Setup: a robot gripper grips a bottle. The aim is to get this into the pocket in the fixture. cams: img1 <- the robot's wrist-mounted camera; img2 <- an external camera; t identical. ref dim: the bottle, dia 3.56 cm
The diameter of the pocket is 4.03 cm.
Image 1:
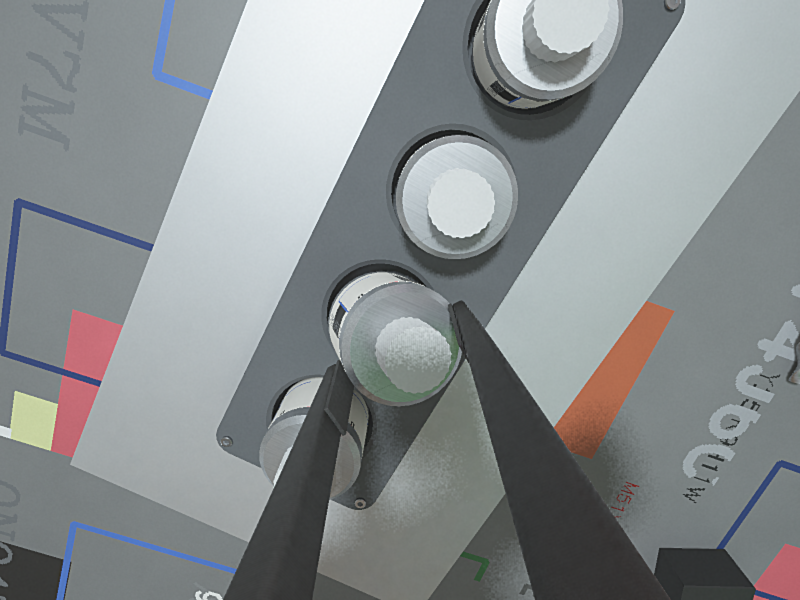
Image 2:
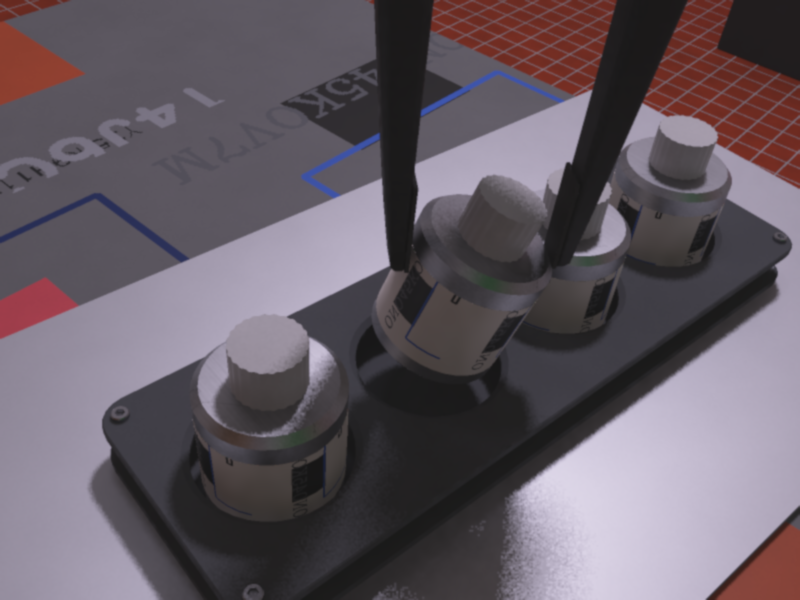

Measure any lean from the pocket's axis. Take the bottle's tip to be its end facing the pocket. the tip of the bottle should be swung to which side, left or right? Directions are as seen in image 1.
right

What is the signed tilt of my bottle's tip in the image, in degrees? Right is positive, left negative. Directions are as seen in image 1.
-14°

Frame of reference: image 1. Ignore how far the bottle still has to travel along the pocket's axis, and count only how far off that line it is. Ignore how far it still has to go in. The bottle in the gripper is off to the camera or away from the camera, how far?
To the camera, 0.9 mm.

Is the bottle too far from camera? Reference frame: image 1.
No

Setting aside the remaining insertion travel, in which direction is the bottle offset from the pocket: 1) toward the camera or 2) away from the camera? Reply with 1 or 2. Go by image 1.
1

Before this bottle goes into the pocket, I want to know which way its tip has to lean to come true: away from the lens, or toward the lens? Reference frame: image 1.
Toward the lens

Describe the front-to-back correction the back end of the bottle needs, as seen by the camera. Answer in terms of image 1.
Leaning away from the camera

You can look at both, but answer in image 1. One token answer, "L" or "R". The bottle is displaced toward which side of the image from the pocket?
L
